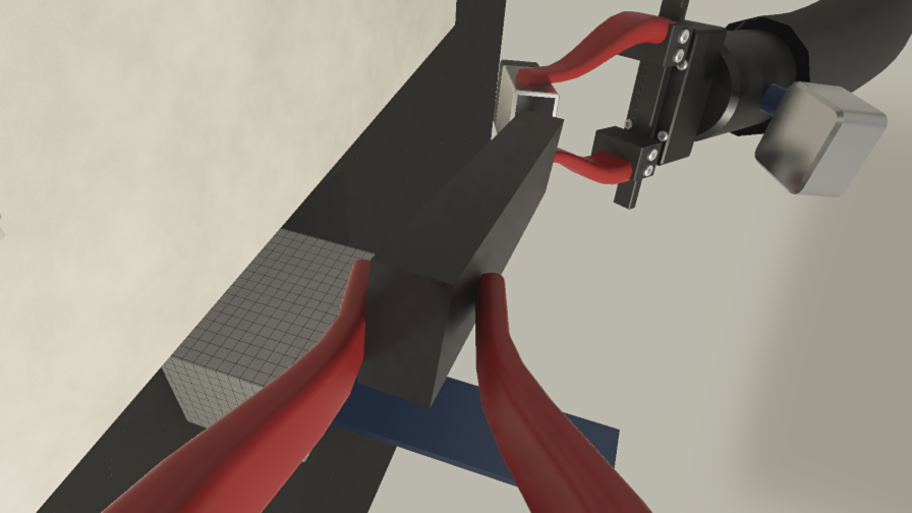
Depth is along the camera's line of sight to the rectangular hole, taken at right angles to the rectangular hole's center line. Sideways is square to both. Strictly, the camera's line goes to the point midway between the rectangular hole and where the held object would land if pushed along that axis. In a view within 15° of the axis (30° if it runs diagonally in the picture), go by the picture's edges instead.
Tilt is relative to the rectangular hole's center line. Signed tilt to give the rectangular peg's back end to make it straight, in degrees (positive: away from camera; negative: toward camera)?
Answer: +12°

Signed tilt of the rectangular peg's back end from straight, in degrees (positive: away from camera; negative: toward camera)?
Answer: -12°

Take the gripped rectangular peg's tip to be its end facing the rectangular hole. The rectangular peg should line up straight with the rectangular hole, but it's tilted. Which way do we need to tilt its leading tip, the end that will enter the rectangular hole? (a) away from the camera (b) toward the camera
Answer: b

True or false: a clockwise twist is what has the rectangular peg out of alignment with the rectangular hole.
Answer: True

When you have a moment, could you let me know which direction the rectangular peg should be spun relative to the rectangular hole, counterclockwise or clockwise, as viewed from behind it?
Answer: Counterclockwise

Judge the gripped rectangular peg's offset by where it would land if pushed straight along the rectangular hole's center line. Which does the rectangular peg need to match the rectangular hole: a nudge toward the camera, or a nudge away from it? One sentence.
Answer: It needs a nudge away from the camera.

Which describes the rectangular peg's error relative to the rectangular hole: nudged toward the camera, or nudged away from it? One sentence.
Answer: It's nudged toward the camera.

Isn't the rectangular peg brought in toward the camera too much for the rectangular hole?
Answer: Yes

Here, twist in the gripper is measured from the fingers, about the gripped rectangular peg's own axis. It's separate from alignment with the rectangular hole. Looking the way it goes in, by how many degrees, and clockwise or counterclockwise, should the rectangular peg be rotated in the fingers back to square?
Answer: It should be rotated 3° counterclockwise back to square.

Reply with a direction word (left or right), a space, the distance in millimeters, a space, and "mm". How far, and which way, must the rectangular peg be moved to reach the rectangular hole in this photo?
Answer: right 2 mm

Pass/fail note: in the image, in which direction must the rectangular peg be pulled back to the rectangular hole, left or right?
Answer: Right

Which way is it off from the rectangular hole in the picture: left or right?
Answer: Left

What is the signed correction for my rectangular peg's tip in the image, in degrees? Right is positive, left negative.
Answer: -16°
